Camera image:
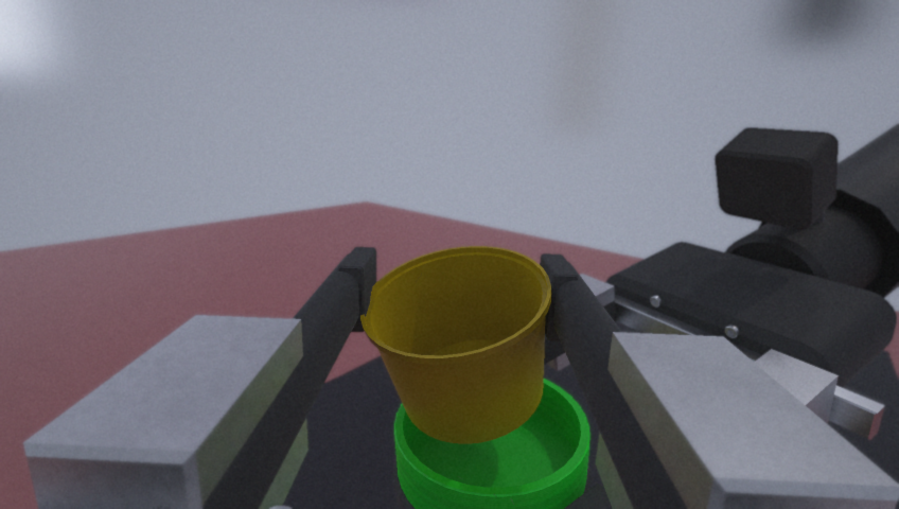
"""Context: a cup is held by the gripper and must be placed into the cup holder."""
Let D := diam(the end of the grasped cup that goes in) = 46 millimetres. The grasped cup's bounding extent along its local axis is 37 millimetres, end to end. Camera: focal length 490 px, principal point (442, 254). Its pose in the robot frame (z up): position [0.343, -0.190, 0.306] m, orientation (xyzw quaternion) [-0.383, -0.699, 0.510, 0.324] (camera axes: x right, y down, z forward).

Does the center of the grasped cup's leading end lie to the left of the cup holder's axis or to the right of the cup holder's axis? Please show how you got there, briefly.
Leading end at (472, 385), cup holder at (490, 418)
Gap along the axis ≈ 7.0 mm
Pushed straight in, it lands at (472, 403)
Its miss has a component of 17.5 px to the left
Scale that way ≈ 3.07 px/mm
Offset = 17.5 / 3.07 = 5.7 mm
Answer: Left

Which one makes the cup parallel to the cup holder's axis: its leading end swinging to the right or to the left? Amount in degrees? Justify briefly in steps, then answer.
Leading end at (472, 385)
30 mm back along its center line: (457, 312)
If it were straight, that would be at (471, 303)
The difference has a component of 12.9 px to the left
At about 3.29 px/mm, that's 12.9 / 3.29 = 3.9 mm
Its rear end leans asin(3.9 / 30) = 7° that way, so its leading end points to the right
Answer: Left, 7°

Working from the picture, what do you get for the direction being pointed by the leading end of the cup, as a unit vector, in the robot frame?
[-0.31, 0.09, -0.95]

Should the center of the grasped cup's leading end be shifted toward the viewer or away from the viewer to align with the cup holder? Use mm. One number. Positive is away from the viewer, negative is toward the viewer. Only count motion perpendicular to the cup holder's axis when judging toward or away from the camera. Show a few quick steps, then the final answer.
Leading end at (472, 385), cup holder at (490, 418)
Gap along the axis ≈ 7.0 mm
Pushed straight in, it lands at (472, 403)
Its miss has a component of 14.9 px away from the viewer
Scale that way ≈ 1.95 px/mm
Offset = 14.9 / 1.95 = 7.6 mm
Answer: -7.6

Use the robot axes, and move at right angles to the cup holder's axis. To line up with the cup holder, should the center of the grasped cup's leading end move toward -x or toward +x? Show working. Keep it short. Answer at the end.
Move to the right ≈ 5.7 mm, along [-0.43, 0.90, 0.09]
Move away from the viewer ≈ -7.6 mm, along [-0.89, -0.44, 0.07]
x: 5.7 × -0.43 + -7.6 × -0.89 = 4.3 mm
Answer: +x

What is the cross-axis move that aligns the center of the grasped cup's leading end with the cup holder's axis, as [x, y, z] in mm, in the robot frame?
[4.4, 8.5, -0.1]

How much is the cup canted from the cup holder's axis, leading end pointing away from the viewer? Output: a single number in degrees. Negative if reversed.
10

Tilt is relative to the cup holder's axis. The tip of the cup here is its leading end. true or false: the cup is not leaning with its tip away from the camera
false

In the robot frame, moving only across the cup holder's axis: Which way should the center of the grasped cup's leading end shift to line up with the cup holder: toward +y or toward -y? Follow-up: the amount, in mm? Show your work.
Move to the right ≈ 5.7 mm, along [-0.43, 0.90, 0.09]
Move away from the viewer ≈ -7.6 mm, along [-0.89, -0.44, 0.07]
y: 5.7 × 0.9 + -7.6 × -0.44 = 8.5 mm
Answer: +y, 8.5 mm

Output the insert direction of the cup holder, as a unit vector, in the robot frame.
[-0.11, 0.05, -0.99]

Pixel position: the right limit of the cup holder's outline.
(579, 420)

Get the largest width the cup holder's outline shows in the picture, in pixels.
177 px

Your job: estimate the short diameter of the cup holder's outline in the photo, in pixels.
117 px

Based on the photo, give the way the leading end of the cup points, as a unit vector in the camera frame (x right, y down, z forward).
[0.17, 0.86, 0.48]

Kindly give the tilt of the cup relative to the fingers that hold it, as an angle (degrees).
76°

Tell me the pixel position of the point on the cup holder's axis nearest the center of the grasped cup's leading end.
(490, 400)

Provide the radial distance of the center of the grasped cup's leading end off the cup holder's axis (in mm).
9.5 mm
